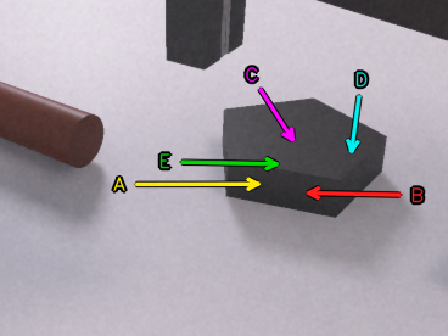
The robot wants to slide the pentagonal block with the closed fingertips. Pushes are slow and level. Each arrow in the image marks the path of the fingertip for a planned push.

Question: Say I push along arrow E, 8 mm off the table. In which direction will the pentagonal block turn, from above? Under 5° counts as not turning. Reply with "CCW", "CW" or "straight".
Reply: CCW

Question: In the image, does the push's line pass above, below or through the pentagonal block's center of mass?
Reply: Below it

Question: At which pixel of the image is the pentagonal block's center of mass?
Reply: [296, 152]

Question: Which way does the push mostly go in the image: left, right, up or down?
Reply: right
